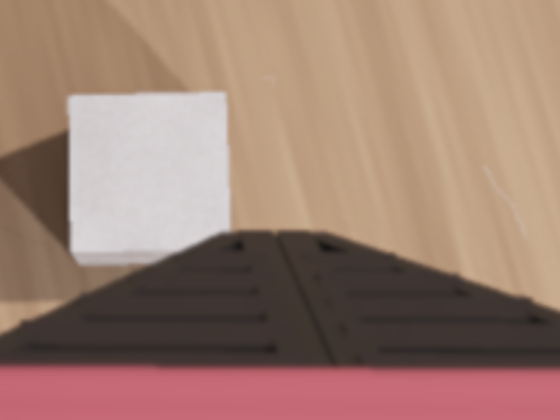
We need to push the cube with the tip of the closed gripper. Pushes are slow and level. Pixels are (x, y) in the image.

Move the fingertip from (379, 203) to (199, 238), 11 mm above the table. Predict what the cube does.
It slides, and turns clockwise by about 40° (seen from above).
